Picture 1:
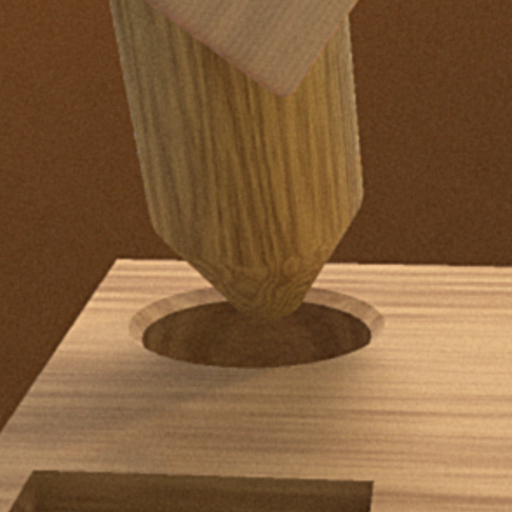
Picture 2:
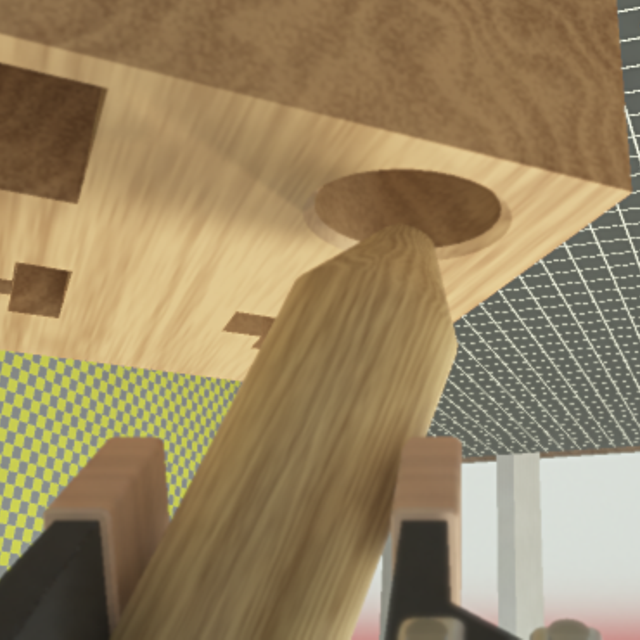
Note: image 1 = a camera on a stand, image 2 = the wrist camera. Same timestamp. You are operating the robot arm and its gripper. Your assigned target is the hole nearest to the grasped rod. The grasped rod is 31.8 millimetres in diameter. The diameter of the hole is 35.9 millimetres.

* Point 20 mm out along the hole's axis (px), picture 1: (254,198)
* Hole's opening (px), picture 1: (256,322)
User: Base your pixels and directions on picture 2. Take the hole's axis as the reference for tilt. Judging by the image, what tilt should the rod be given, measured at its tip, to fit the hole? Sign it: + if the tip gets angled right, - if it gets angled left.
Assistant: -18°
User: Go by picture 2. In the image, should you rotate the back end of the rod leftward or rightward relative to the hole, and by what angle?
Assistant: Rightward, 18°
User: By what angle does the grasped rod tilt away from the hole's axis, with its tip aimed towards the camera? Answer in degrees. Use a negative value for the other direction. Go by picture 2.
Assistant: -11
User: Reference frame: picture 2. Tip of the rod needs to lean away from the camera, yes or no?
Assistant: No
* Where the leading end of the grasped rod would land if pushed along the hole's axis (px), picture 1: (269,320)
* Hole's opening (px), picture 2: (408,219)
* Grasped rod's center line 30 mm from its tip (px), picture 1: (247,135)
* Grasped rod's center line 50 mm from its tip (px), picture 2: (304,478)
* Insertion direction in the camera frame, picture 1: [0.01, 0.94, 0.34]
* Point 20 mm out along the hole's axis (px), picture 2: (404,318)
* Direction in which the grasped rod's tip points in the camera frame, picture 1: [0.10, 0.76, 0.64]
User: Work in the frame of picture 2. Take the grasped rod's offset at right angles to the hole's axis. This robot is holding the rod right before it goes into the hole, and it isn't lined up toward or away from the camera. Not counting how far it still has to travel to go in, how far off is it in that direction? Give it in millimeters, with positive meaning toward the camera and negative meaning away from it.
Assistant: -2 mm
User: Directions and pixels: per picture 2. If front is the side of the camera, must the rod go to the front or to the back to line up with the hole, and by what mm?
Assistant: To the front, 2 mm.
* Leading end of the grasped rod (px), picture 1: (269,298)
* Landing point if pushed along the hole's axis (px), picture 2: (409,224)
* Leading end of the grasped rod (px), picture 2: (408,242)
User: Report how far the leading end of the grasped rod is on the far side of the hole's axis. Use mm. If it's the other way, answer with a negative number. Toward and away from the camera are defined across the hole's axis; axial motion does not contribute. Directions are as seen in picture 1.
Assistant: +1
